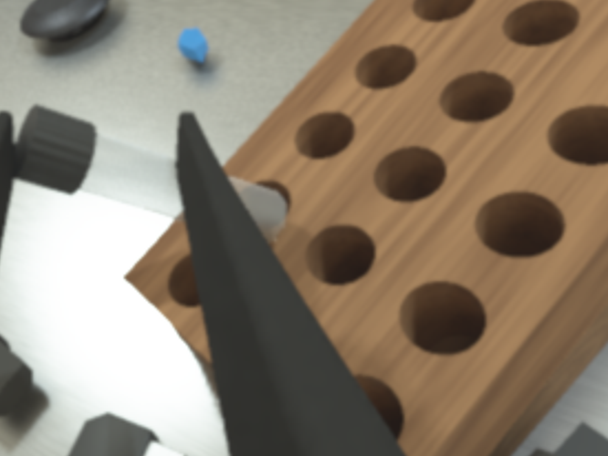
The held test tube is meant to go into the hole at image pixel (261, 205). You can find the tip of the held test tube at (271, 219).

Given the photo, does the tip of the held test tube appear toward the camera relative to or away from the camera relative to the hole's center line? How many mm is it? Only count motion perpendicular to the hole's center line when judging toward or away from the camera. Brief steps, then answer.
Tip at (271, 219), hole at (261, 205)
Gap along the axis ≈ 5.0 mm
Pushed straight in, it lands at (277, 229)
Its miss has a component of 28.8 px toward the camera
Scale that way ≈ 3.1 px/mm
Offset = 28.8 / 3.1 = 9.3 mm
Final answer: toward, 9.3 mm
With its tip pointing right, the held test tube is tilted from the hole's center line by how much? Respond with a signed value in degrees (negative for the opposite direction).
32
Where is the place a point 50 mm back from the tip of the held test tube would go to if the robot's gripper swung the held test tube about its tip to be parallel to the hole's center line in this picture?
(187, 92)
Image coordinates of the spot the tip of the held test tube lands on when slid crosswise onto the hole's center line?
(254, 195)
